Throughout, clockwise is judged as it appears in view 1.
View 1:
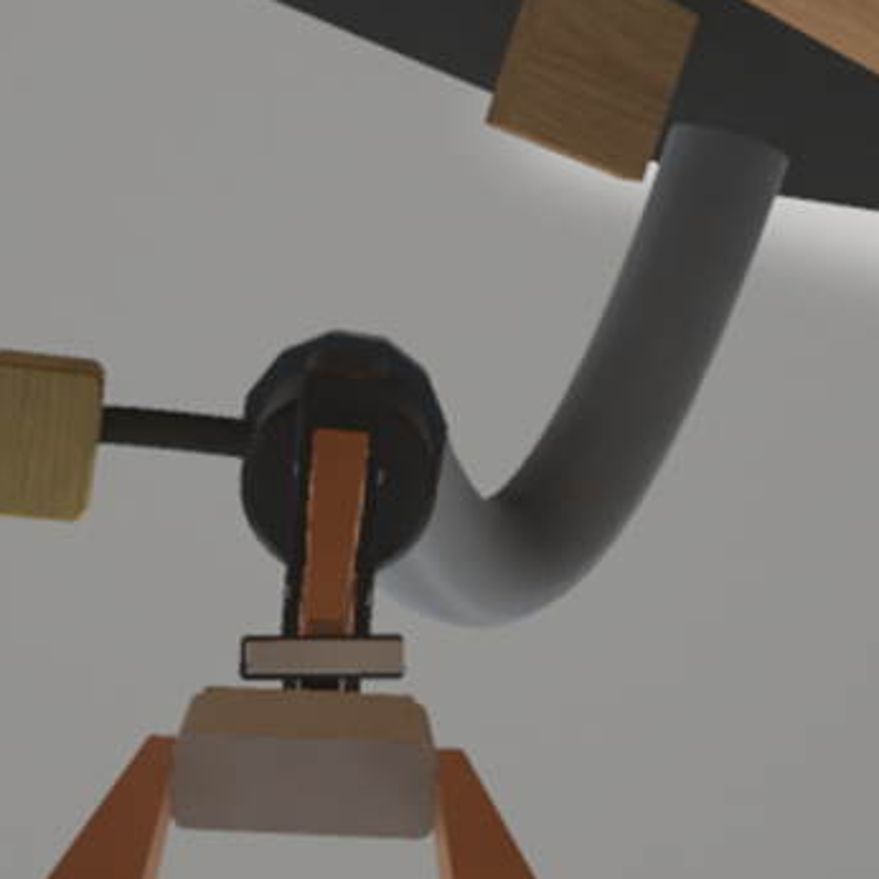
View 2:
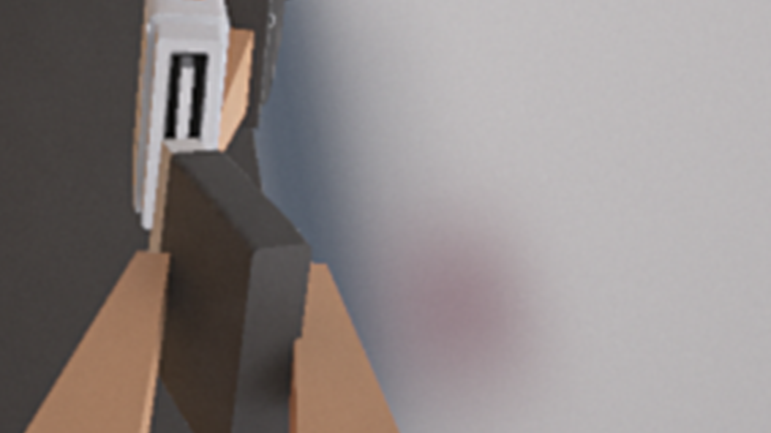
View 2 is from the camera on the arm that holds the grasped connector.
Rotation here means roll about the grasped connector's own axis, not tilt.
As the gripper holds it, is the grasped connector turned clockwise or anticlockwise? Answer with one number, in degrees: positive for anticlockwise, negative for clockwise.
3

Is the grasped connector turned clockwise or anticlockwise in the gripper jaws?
anticlockwise
